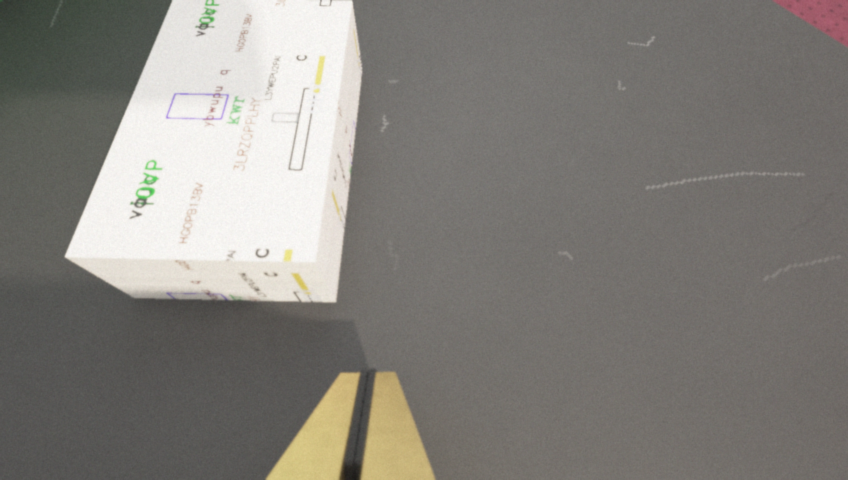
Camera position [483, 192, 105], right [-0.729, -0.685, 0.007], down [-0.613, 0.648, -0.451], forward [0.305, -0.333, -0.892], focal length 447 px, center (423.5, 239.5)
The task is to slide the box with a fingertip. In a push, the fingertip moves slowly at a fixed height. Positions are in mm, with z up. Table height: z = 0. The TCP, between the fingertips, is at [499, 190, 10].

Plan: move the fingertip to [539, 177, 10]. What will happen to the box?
It slides along with almost no turn.

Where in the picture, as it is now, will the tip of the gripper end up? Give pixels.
[292, 235]

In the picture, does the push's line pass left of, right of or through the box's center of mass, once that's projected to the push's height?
Through it
